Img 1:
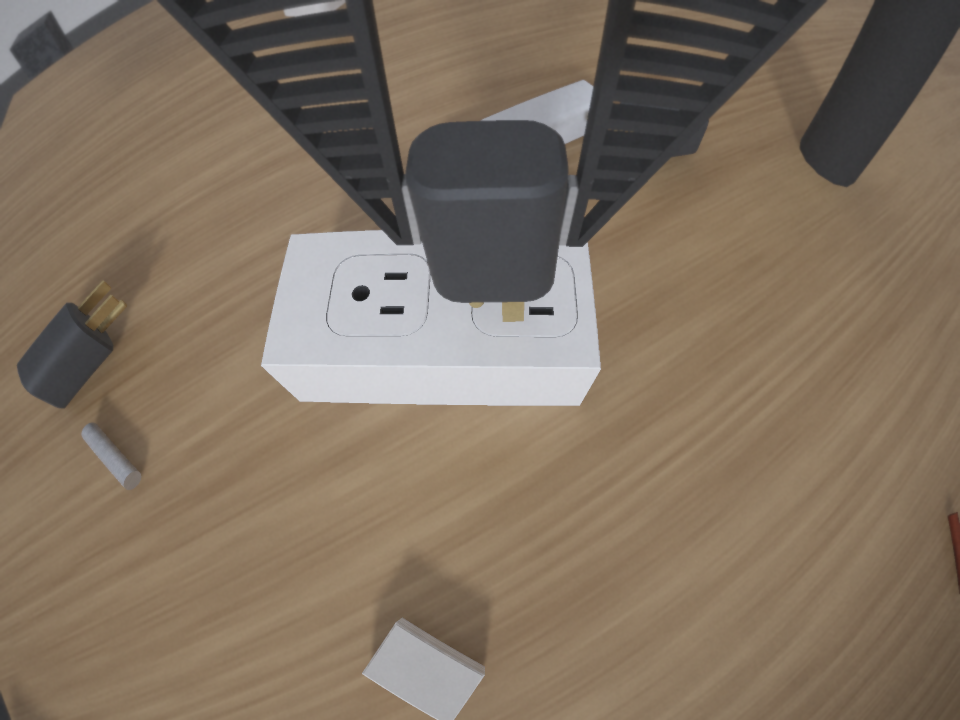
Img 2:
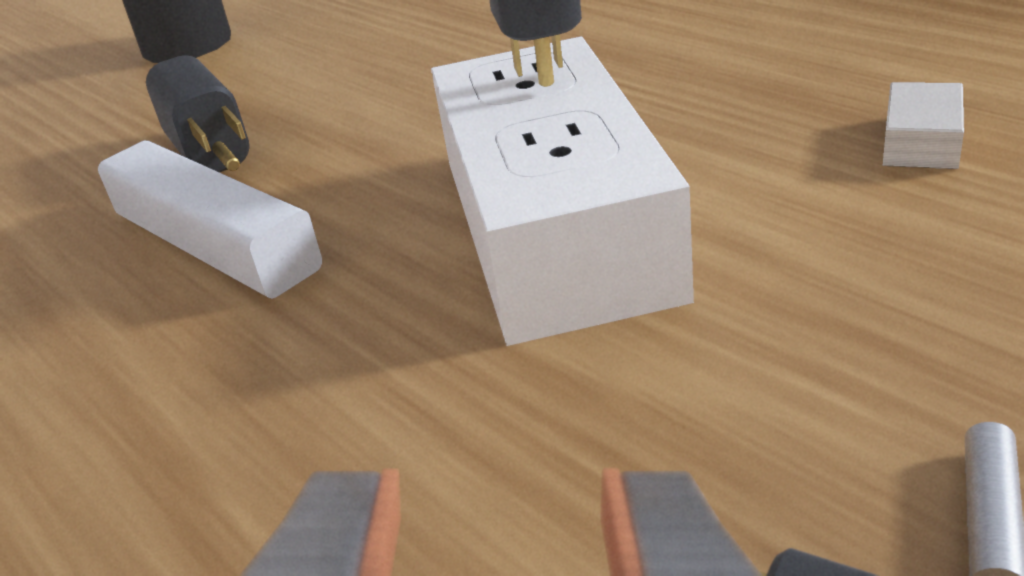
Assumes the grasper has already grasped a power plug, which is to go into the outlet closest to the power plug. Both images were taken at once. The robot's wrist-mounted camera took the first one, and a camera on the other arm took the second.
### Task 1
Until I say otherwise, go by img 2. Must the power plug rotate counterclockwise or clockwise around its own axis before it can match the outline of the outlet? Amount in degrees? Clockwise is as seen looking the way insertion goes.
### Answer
0°
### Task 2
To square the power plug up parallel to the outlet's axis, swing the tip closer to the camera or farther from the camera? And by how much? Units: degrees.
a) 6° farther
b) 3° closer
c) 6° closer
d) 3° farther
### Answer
b
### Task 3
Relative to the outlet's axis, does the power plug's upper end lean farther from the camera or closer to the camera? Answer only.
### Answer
Closer
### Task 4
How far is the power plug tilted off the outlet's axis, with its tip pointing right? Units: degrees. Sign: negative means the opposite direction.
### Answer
0
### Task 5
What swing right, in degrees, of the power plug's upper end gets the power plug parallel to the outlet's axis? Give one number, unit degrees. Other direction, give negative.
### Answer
0
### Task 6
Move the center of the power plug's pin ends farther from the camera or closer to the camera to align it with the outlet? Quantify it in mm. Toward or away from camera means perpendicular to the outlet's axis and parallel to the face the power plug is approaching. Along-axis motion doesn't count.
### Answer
8.1 mm farther
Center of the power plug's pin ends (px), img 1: [495, 301]
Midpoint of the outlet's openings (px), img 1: [524, 293]
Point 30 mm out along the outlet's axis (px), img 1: [531, 235]
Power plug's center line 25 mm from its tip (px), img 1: [492, 254]
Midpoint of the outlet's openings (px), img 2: [521, 77]
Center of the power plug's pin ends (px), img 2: [542, 75]
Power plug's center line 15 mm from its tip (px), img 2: [536, 29]
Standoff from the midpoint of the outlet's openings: 3.2 mm
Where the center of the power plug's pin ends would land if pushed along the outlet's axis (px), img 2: [543, 85]
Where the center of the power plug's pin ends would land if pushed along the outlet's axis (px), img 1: [495, 306]
